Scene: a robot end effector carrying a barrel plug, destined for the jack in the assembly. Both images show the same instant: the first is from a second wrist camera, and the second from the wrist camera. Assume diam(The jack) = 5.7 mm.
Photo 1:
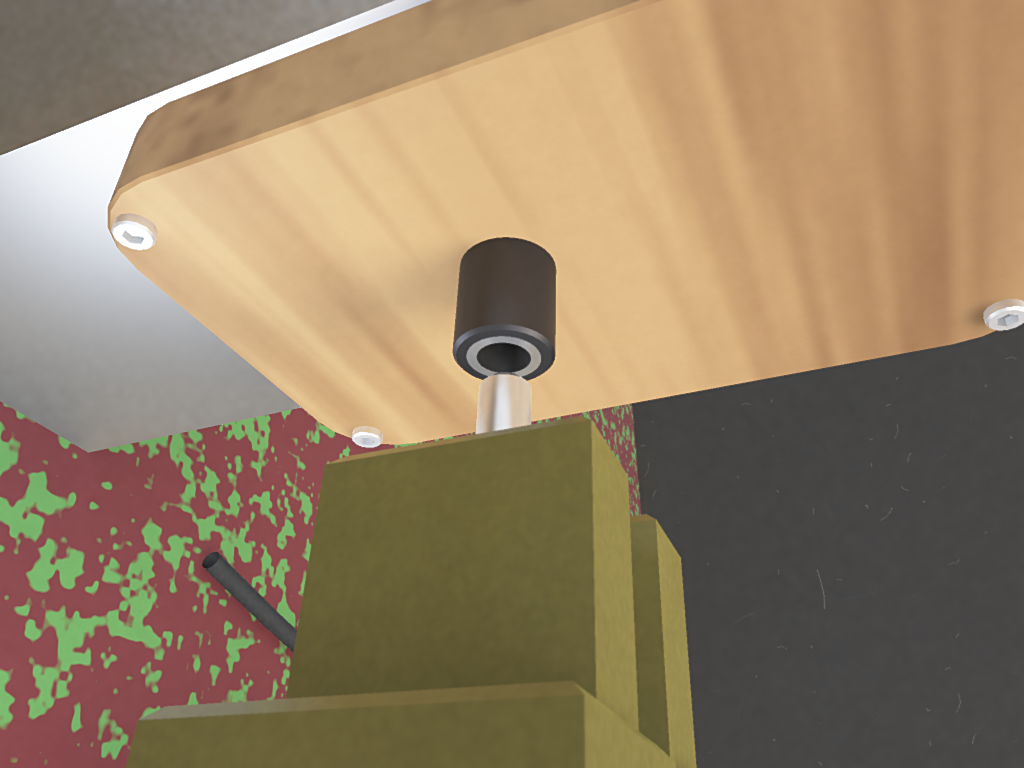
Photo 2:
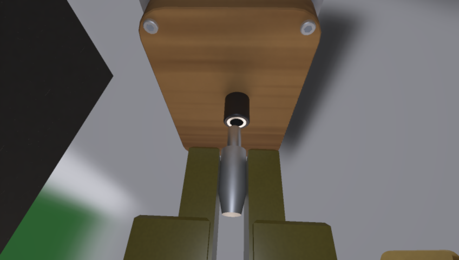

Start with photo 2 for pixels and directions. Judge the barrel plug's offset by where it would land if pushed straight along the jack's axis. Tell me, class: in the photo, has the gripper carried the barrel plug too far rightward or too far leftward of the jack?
It has carried it too far leftward.

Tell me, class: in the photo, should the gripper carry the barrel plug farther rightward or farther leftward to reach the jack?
It should carry it farther rightward.

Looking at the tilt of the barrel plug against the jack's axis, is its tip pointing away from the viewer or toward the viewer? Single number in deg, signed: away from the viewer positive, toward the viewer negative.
1

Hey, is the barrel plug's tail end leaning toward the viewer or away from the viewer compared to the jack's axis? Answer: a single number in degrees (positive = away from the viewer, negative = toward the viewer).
-1
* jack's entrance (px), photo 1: (503, 357)
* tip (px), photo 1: (505, 381)
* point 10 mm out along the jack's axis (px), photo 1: (499, 441)
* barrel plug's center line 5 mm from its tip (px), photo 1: (503, 423)
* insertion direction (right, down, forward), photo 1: [0.04, -0.84, 0.54]
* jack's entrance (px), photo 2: (236, 122)
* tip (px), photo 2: (234, 127)
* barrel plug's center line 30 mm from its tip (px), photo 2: (231, 202)
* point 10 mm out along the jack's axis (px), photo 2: (236, 143)
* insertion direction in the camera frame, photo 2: [0.04, -0.84, 0.54]
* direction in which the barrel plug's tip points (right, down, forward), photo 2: [0.04, -0.83, 0.55]
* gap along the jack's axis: 3 mm
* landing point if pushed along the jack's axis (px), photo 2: (234, 122)
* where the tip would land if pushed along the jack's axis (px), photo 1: (506, 361)
